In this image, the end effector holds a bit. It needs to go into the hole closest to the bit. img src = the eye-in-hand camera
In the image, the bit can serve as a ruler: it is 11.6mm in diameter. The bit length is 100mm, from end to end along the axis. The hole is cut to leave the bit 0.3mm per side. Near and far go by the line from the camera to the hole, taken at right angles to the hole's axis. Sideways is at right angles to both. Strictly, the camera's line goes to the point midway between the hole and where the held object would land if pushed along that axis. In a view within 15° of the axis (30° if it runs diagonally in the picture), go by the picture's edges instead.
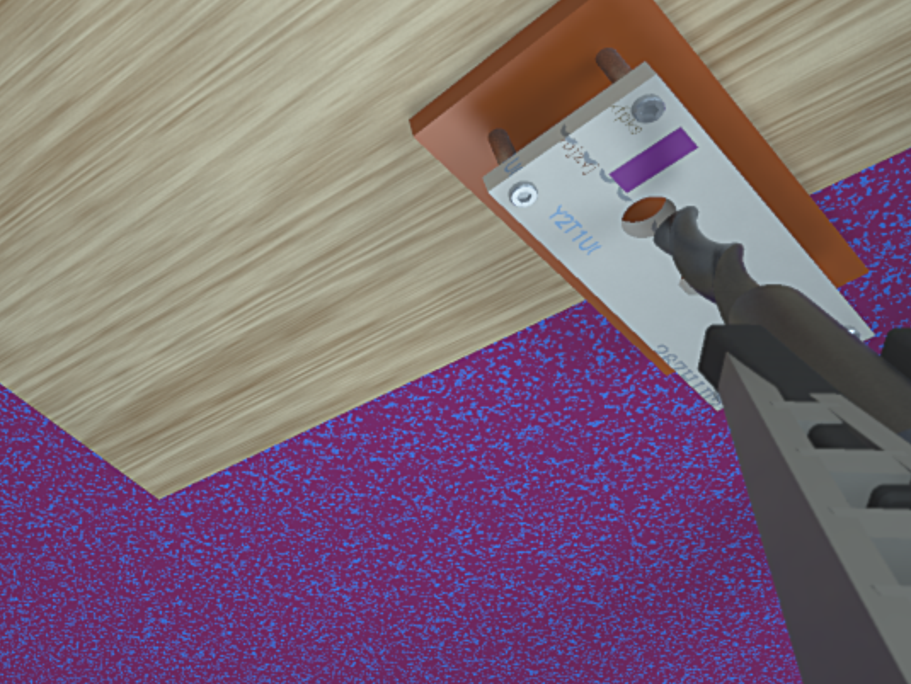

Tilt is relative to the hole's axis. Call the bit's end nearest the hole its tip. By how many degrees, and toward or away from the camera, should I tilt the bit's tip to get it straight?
25 degrees, toward the camera.
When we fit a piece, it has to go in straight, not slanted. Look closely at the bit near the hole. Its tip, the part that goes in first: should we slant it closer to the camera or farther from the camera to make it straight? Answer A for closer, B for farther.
A
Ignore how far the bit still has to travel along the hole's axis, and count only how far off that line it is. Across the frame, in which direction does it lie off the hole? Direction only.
right
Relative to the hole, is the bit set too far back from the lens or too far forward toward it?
Too far forward toward the lens, 3.8 mm.
